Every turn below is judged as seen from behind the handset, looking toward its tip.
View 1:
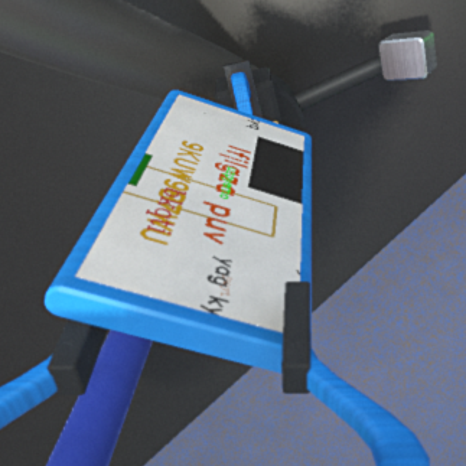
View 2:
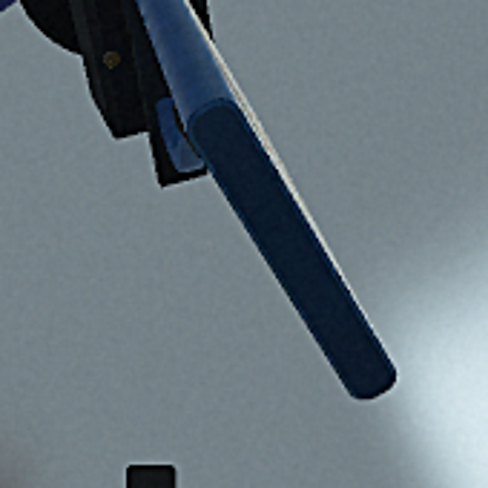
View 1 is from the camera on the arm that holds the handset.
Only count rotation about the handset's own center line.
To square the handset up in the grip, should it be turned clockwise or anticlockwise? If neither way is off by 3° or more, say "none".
Anticlockwise
